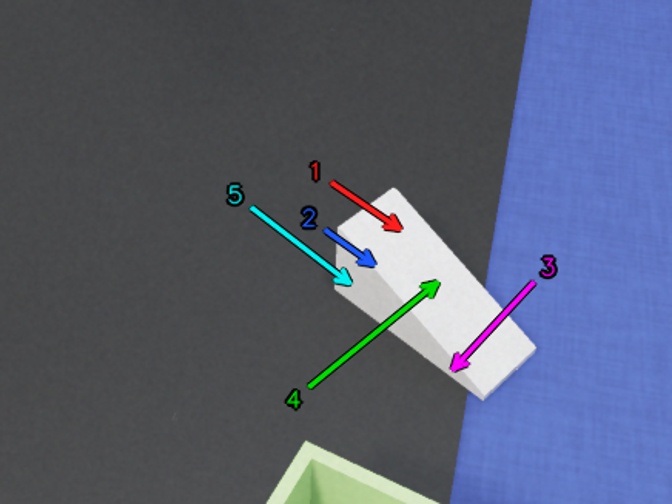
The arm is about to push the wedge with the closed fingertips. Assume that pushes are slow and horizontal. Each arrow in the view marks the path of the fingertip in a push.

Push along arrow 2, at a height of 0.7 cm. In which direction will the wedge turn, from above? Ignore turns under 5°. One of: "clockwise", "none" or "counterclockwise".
none
